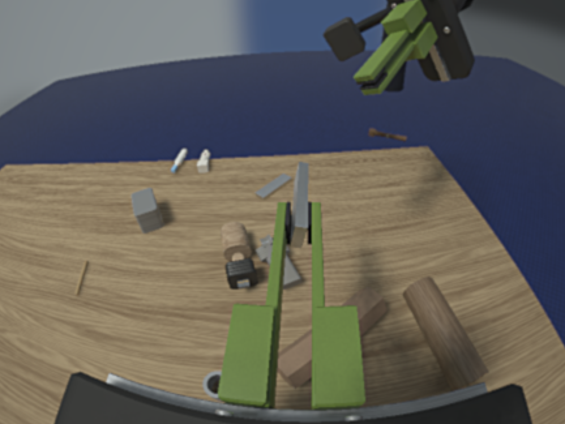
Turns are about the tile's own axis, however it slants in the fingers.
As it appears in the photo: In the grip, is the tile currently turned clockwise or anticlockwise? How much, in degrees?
12 degrees clockwise

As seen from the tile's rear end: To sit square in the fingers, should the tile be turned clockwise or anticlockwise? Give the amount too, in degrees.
12 degrees anticlockwise
